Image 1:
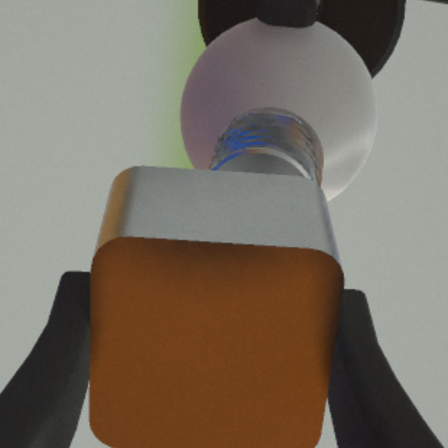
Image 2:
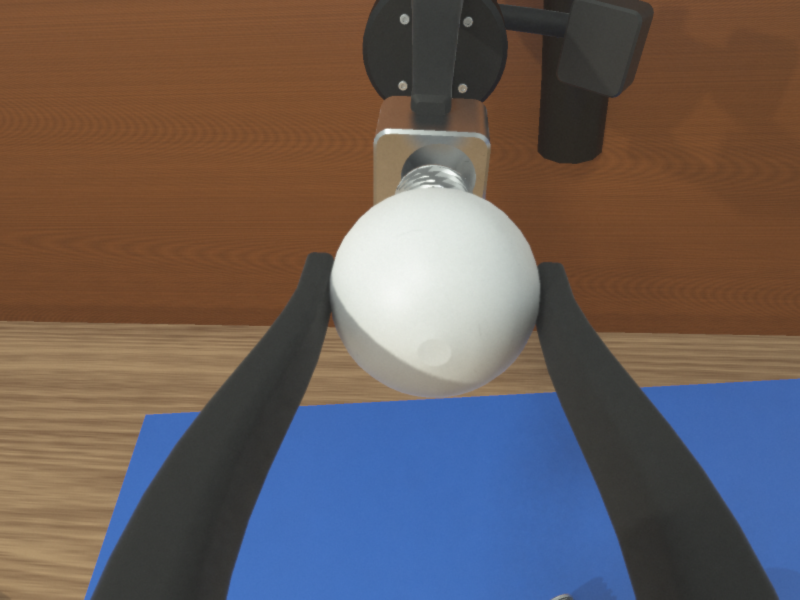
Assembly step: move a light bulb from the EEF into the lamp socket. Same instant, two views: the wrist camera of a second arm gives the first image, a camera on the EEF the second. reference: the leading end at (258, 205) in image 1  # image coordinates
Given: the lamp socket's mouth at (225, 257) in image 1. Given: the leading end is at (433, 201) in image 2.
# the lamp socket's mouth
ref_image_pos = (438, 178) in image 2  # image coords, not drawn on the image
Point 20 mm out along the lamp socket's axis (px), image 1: (225, 213)
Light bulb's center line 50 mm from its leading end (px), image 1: (275, 126)
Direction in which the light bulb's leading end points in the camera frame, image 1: [-0.15, 0.50, -0.85]
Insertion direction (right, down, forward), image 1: [-0.03, 0.50, -0.87]
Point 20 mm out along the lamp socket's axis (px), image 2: (437, 206)
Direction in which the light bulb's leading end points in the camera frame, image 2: [0.04, -0.52, 0.85]
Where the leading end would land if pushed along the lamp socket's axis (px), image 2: (435, 159)
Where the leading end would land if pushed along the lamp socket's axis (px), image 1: (263, 266)
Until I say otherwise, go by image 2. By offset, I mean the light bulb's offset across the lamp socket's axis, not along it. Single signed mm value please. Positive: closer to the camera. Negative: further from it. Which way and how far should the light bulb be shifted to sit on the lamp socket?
-7.3
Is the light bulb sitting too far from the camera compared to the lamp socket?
No
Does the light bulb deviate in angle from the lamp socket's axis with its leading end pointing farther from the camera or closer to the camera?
Farther
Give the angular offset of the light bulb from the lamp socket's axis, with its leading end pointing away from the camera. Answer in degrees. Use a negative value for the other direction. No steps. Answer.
7
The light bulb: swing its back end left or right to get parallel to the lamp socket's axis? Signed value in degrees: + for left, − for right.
1
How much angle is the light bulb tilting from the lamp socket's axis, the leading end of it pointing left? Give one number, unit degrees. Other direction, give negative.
1
